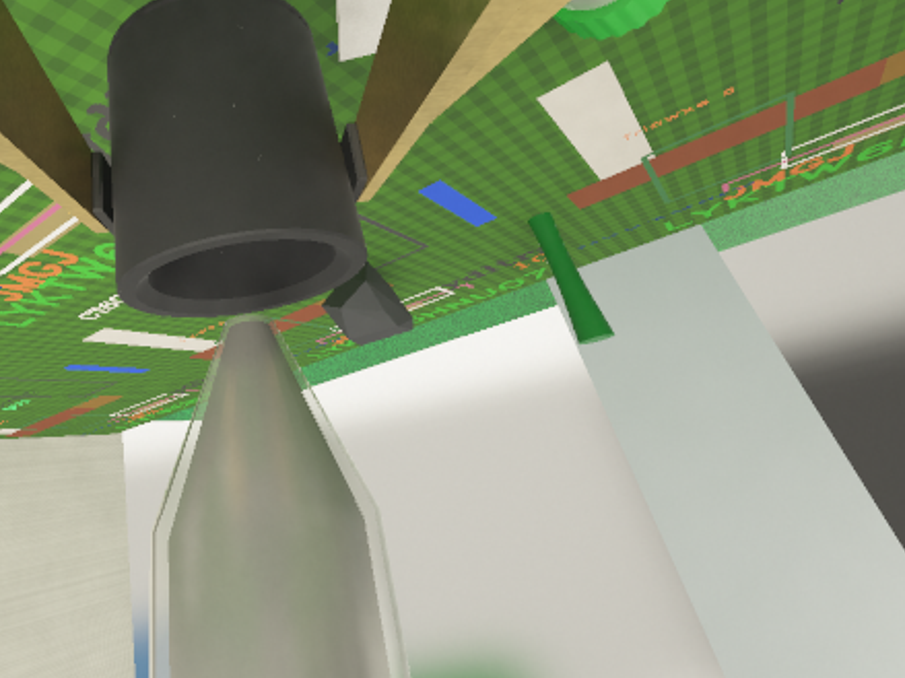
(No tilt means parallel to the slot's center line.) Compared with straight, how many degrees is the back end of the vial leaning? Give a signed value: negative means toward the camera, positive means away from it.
-5°
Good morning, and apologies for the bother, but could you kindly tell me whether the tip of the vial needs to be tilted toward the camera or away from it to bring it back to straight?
Toward
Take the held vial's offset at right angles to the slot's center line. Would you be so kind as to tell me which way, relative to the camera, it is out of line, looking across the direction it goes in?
Toward the camera
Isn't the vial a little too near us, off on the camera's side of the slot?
Yes
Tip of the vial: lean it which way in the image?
Left
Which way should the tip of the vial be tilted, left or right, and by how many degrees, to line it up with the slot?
Left, 3 degrees
